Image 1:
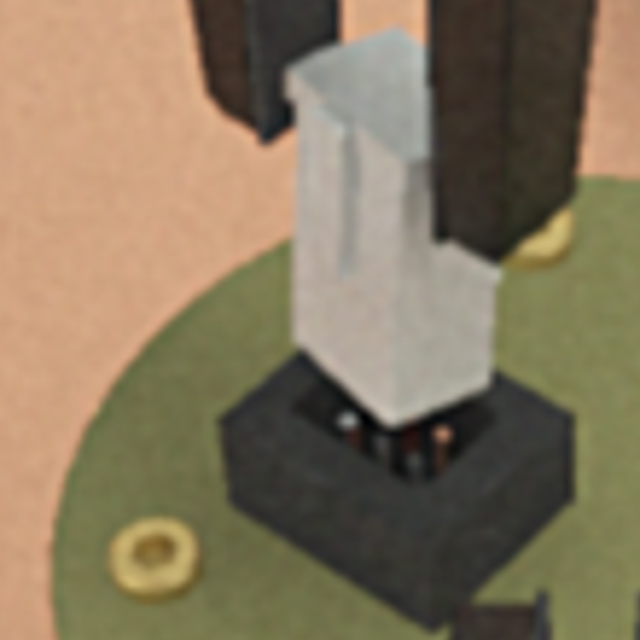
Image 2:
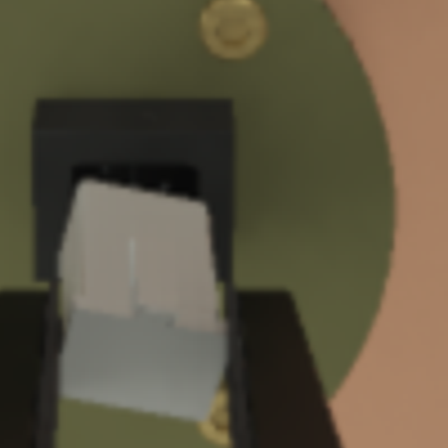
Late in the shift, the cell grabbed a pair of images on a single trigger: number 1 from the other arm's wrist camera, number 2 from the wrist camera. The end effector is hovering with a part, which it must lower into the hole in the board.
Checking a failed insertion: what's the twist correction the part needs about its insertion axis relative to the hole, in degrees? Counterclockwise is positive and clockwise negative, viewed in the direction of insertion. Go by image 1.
14°
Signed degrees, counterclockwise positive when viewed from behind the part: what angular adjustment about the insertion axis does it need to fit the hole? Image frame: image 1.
+14
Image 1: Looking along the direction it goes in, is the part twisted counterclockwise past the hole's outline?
No.
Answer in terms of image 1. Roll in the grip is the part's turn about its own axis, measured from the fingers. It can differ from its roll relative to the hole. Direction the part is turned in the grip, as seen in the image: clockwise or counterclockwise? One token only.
clockwise
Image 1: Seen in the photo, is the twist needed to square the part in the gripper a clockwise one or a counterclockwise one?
It's a counterclockwise twist.
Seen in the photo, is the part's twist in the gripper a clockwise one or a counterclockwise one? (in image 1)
It's a clockwise twist.
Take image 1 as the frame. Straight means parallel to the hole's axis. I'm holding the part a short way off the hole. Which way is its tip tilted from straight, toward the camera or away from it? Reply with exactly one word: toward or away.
toward
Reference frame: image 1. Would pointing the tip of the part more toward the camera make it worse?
Yes
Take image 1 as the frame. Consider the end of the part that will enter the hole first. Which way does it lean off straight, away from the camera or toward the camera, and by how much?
Toward the camera, 8°
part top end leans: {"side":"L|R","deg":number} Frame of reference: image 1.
{"side":"R","deg":5}
